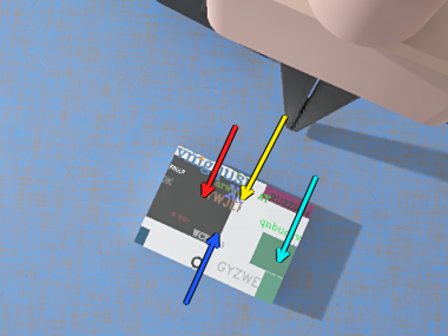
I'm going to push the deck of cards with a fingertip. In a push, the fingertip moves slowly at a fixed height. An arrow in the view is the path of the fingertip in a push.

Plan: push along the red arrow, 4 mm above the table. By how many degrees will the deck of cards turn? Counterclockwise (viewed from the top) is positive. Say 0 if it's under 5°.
17

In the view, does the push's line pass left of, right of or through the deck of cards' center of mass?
Left of it

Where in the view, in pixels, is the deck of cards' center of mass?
(224, 224)

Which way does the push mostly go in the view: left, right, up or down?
down

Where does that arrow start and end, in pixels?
From (235, 127) to (204, 194)
